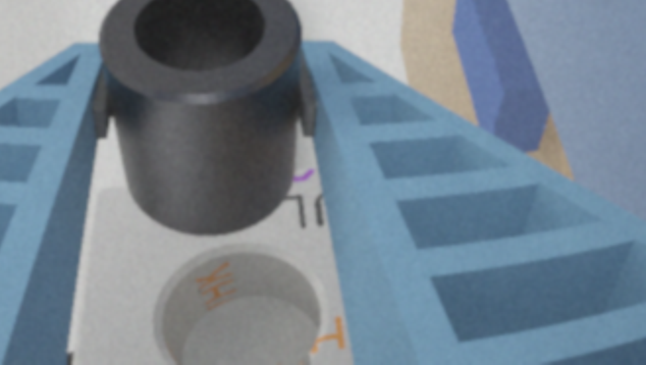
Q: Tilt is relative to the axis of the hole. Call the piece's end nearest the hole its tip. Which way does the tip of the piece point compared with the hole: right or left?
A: Left
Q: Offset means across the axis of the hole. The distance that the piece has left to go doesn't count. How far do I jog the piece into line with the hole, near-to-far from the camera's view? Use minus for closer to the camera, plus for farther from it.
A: -12.9 mm
